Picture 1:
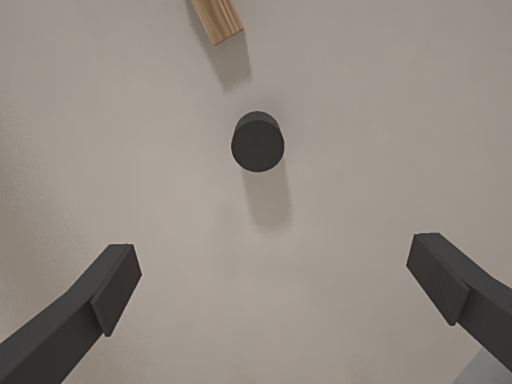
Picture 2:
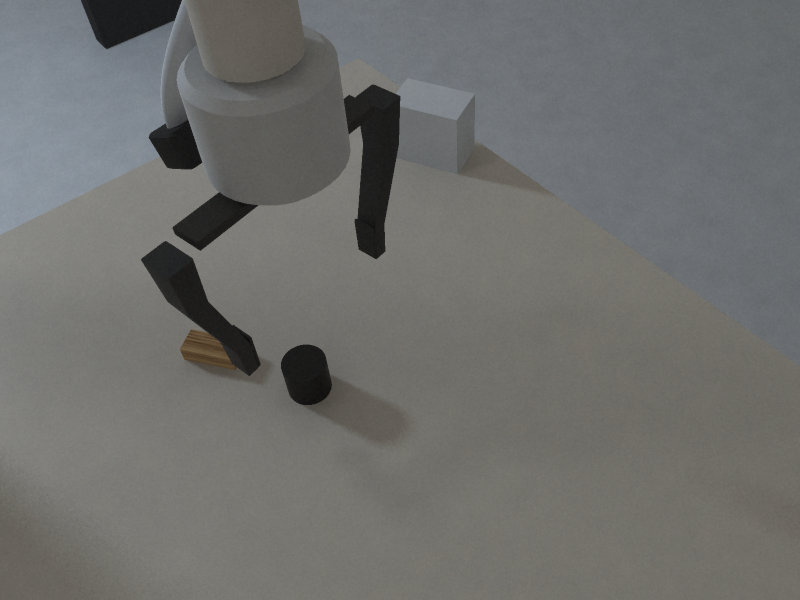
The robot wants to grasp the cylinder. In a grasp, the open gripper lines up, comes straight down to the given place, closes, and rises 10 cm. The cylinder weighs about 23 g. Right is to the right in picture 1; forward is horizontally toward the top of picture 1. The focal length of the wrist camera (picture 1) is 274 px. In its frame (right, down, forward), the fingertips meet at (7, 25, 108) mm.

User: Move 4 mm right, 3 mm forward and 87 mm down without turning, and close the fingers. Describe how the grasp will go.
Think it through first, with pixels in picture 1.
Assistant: Open fingertips: (192, 171) and (350, 164)
Their height above the table: 20 mm
Way in: clear.
The fingers overlap it by 10 mm from their tips.
They only catch its edge, so the first finger pushes it aside.
Answer: A finger catches its edge, and pushes it aside.

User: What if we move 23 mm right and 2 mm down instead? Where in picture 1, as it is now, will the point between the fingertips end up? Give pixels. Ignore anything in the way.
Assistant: (329, 252)

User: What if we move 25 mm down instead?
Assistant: (269, 221)
